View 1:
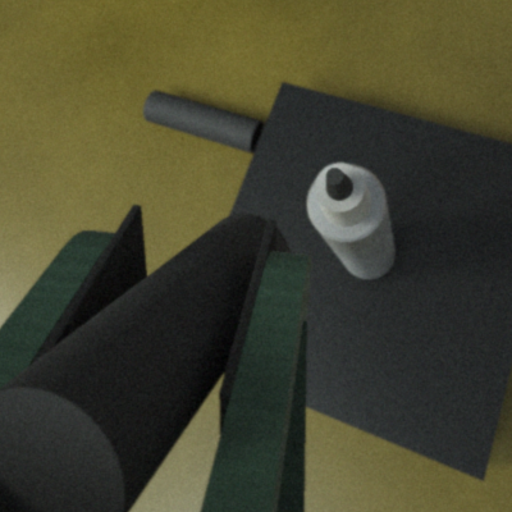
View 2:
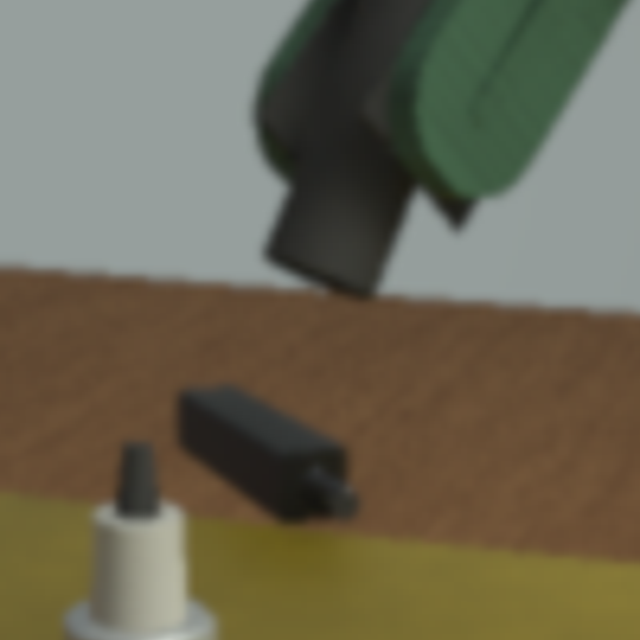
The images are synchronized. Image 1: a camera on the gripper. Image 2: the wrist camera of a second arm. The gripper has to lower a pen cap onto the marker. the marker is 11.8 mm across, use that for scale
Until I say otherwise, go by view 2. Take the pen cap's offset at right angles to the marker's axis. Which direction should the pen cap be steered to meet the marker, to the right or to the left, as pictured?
It should be steered to the left.
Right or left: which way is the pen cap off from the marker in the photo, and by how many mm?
Right, 21.3 mm
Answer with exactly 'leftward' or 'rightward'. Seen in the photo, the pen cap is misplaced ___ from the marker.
rightward
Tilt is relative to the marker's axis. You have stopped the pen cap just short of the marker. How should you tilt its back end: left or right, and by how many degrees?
Left, 21.5°
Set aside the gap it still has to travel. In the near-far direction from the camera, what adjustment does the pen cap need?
Move it nearer the camera.
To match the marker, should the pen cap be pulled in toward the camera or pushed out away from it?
Pulled in
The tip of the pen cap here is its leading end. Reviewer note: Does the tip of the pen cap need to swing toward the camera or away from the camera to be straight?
The tip needs to swing 17.1° away from the camera.
